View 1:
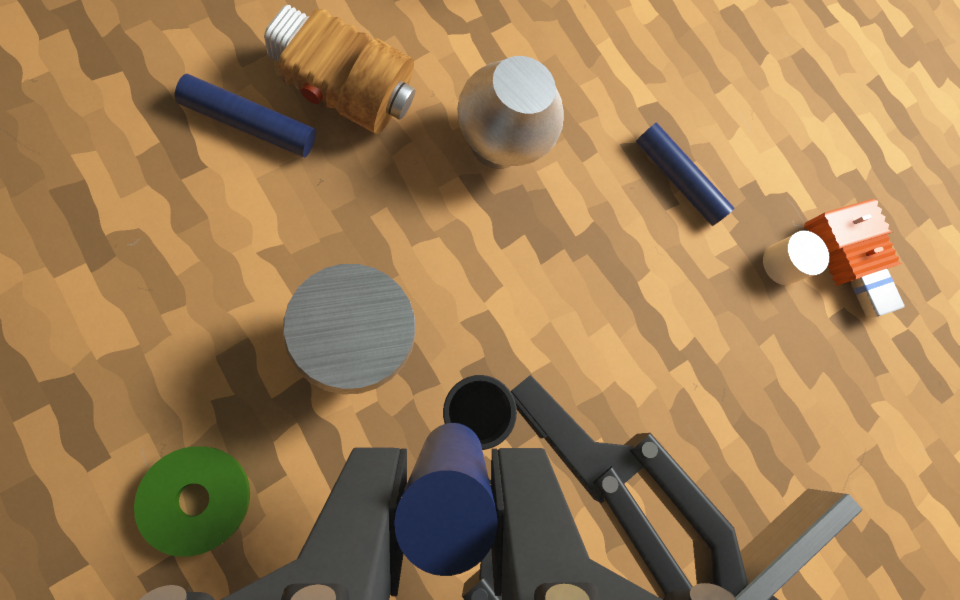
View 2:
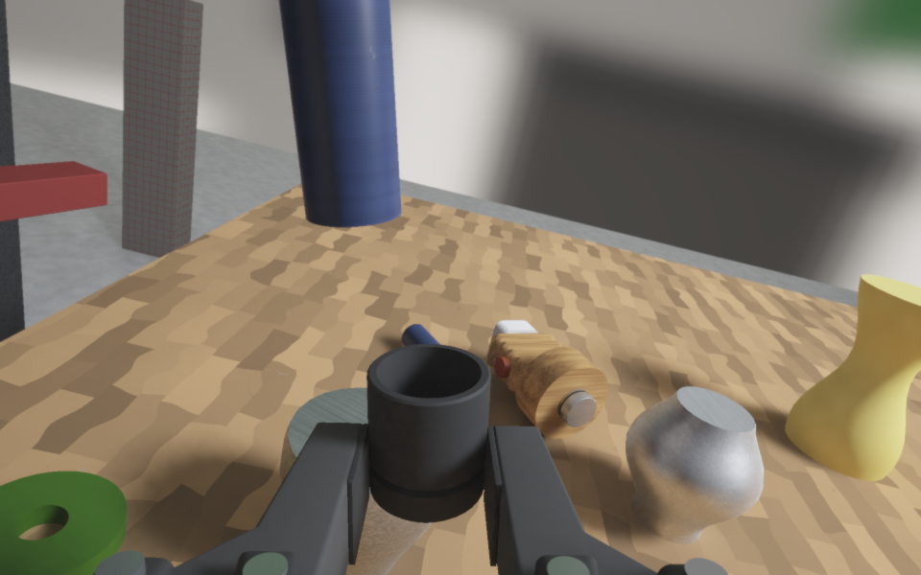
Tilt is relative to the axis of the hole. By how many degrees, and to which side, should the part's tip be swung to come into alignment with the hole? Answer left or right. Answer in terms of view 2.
3 degrees, left
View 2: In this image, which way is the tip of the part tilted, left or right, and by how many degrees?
Right, 3 degrees
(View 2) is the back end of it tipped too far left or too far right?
left
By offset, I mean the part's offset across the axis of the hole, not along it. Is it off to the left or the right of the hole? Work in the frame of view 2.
left
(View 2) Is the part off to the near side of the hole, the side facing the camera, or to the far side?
near
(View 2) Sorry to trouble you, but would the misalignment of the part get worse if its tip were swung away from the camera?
Yes
